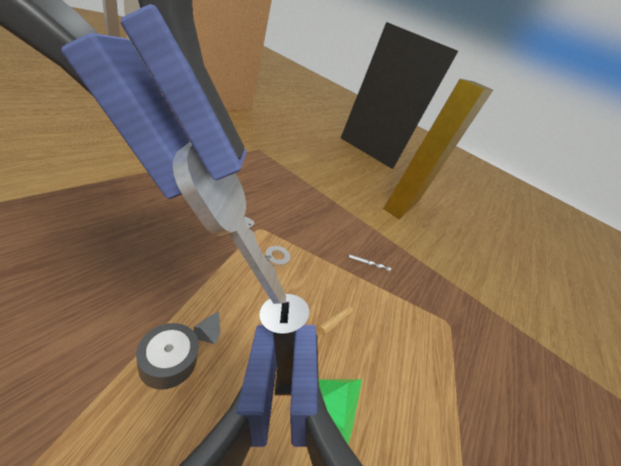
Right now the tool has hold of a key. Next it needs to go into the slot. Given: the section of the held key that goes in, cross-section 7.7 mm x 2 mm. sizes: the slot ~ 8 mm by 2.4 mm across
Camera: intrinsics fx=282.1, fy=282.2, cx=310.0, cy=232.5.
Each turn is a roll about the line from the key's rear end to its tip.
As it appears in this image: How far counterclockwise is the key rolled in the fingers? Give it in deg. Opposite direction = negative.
-7

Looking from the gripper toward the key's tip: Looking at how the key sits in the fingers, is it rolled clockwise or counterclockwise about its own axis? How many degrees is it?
7 deg clockwise

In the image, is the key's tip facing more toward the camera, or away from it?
away
